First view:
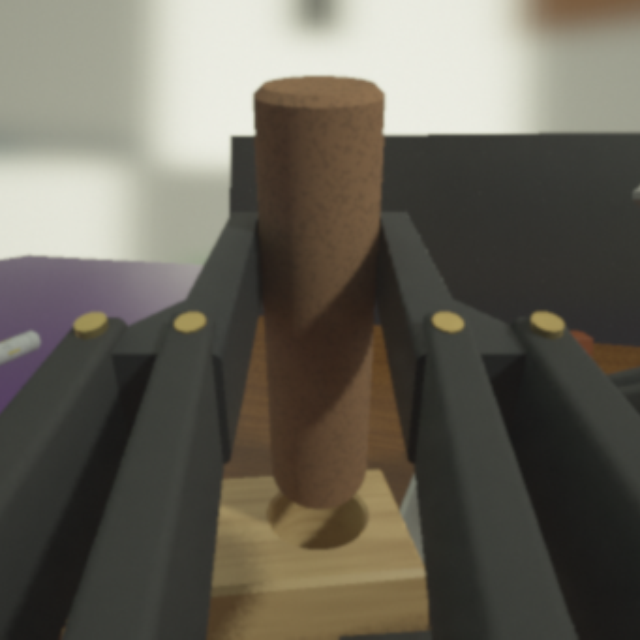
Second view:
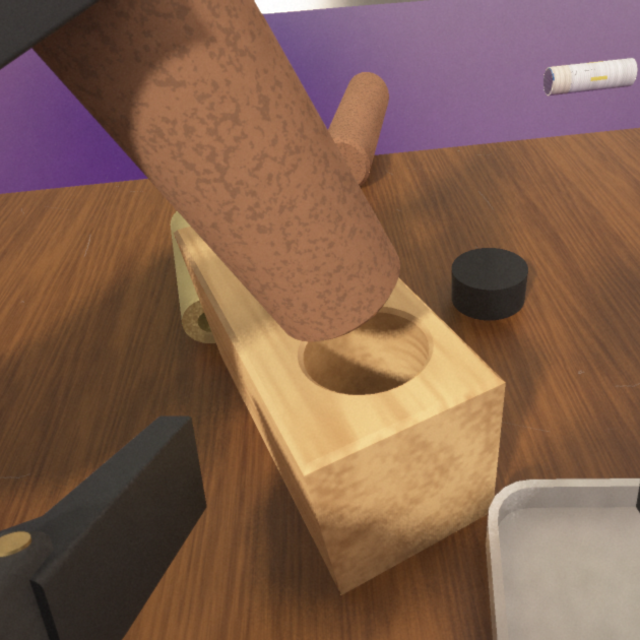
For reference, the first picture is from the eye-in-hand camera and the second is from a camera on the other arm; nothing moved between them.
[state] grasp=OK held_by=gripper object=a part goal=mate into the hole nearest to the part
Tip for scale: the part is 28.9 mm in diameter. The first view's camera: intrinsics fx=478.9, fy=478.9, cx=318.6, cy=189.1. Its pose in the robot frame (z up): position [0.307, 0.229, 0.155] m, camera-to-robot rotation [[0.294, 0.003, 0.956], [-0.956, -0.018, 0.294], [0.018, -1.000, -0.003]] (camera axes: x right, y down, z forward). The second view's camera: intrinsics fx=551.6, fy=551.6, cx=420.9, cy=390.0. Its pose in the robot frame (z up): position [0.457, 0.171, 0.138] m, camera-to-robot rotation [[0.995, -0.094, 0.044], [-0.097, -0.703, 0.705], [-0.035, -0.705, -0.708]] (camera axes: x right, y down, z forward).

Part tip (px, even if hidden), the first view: (319, 467)
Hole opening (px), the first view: (317, 511)
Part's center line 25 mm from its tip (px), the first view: (319, 405)
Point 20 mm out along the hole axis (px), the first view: (318, 448)
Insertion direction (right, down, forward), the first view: [-0.02, 1.00, 0.00]
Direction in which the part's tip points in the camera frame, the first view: [0.00, 0.93, 0.38]
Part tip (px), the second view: (342, 294)
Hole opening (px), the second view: (365, 346)
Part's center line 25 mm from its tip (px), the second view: (274, 199)
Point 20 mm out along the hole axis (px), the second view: (355, 274)
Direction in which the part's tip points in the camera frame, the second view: [0.38, 0.55, 0.74]
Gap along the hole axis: 16.0 mm
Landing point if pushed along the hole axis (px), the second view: (351, 351)
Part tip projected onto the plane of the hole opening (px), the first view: (318, 519)
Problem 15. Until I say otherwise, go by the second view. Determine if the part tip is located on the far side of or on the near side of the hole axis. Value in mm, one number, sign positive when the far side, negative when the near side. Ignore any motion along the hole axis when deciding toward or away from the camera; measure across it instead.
-0.9
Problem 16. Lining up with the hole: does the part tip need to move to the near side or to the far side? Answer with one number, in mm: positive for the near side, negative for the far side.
-0.9
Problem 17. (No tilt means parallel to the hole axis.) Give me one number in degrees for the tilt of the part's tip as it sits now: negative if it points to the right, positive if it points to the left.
-21.6°
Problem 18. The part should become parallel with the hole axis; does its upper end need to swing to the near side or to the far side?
Far side
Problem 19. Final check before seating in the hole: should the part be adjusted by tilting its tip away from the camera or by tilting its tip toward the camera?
It should be adjusted by tilting its tip 4.0° toward the camera.
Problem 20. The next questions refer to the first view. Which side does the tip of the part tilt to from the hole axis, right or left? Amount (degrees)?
0.7 deg right
